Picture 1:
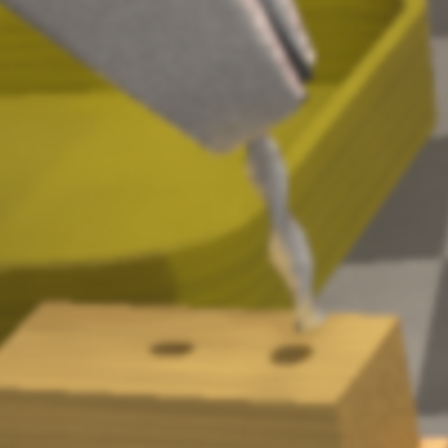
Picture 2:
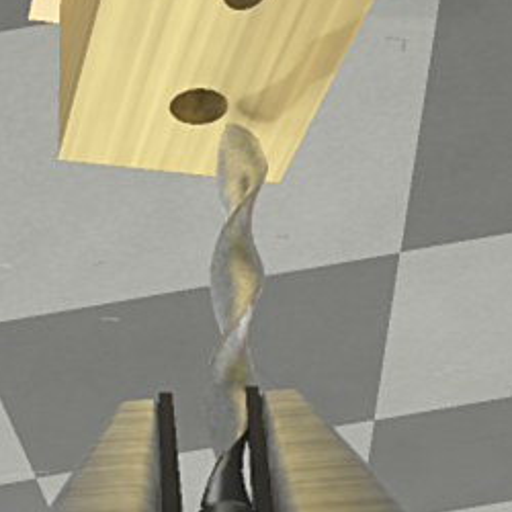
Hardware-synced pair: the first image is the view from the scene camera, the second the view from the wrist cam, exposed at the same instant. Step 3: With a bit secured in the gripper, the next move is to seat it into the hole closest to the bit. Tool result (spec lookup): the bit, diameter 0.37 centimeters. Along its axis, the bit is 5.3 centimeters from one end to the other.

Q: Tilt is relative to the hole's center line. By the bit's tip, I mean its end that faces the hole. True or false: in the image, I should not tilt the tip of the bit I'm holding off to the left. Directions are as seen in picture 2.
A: False
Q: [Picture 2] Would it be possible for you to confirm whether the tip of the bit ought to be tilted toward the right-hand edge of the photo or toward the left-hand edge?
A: It ought to be tilted toward the left-hand edge.
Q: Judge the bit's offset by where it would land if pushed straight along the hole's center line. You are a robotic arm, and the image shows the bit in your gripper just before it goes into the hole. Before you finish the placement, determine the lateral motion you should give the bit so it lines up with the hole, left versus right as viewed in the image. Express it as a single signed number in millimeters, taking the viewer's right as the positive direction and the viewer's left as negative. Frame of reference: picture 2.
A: -3 mm
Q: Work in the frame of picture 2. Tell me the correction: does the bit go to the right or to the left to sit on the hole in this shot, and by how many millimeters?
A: To the left, 3 millimeters
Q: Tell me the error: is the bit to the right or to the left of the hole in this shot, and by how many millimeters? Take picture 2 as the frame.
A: To the right, 3 millimeters
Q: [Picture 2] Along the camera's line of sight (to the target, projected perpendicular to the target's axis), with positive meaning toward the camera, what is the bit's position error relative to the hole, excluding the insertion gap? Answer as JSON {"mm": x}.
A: {"mm": -2}
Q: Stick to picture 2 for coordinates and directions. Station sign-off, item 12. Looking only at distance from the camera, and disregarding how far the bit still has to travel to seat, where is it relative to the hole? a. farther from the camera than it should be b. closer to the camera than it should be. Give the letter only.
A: a
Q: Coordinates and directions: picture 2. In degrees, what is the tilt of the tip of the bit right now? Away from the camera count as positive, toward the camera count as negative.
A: +4°
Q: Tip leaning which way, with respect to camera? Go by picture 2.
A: Away from the camera.
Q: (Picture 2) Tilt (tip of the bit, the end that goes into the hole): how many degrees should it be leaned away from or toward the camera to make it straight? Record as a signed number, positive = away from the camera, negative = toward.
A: -4°
